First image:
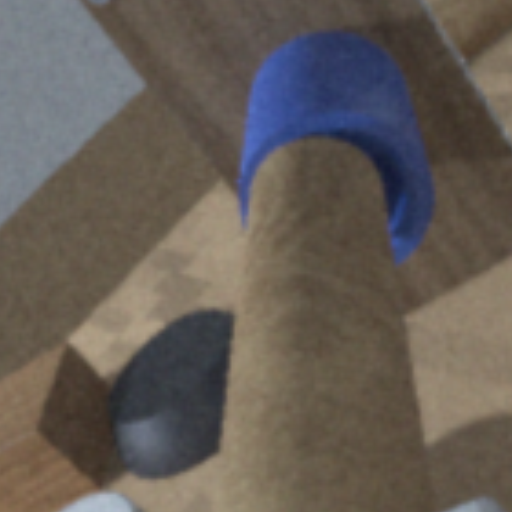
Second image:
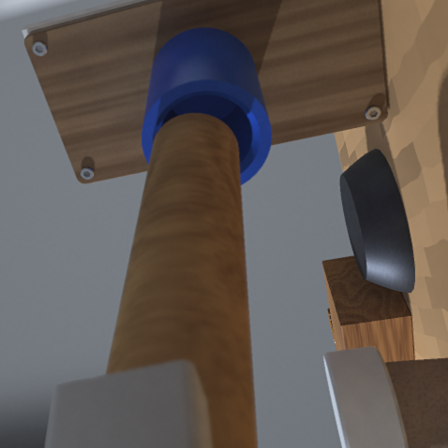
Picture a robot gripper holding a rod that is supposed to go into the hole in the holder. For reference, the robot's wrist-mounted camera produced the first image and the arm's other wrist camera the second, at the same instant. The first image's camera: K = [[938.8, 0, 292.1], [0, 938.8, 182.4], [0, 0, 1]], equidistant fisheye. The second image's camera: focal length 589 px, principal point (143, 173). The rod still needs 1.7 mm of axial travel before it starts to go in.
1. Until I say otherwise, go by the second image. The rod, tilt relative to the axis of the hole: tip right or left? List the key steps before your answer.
Tip at (195, 152)
50 mm back along its center line: (187, 256)
If it were straight, that would be at (196, 258)
The difference has a component of 8.5 px left
At about 4.44 px/mm, that's 8.5 / 4.44 = 1.9 mm
Its tail end leans asin(1.9 / 50) = 2° that way, so its tip points right
Answer: Right
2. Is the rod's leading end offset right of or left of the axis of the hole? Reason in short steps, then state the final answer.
Tip at (195, 152), hole at (205, 140)
Gap along the axis ≈ 1.7 mm
Pushed straight in, it lands at (195, 149)
Its miss has a component of 11.1 px left
Scale that way ≈ 3.36 px/mm
Offset = 11.1 / 3.36 = 3.3 mm
Answer: Left
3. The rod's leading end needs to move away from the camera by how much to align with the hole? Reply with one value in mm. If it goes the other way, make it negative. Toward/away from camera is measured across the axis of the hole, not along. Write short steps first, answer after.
The second image: tip at (195, 152), hole at (205, 140)
The first image: tip at (316, 198), hole at (337, 202)
Let g be the gap along the axis, d the offset away from the second image's camera, and s the offset to the right in the second image
s ≈ -3.3 mm
In the second image it looks 3.3 mm out along the axis: 0.46 g + 0.89 d + 0.02 s = 3.3
In the first image it looks -3.8 mm across the axis (right is positive): -0.95 d + 0.3 s = -3.8
Solving: g = 1.6 mm, d = 3.0 mm
Answer: -3.0
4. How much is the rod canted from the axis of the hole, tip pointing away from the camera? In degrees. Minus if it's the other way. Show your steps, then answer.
Tip at (195, 152)
50 mm back along its center line: (187, 256)
If it were straight, that would be at (196, 258)
The difference has a component of 1.8 px toward the camera
At about 3.48 px/mm, that's 1.8 / 3.48 = 0.5 mm
Its tail end leans asin(0.5 / 50) = 1° that way, so its tip points away from the camera
Answer: +1
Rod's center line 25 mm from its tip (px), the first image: (318, 262)
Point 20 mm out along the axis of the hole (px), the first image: (341, 256)
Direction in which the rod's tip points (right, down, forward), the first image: [0.01, -0.42, 0.91]
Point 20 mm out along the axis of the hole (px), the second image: (207, 174)
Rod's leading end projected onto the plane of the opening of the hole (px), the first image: (316, 194)
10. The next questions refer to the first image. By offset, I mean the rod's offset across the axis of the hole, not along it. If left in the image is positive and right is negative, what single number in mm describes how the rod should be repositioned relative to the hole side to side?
-3.9 mm
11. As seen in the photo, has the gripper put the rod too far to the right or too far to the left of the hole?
It has put it too far to the left.
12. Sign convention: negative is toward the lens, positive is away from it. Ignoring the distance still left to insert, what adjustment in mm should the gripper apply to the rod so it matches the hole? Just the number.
2.2
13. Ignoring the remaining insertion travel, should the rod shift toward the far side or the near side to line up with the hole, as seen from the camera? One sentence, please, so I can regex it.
It should shift toward the far side.
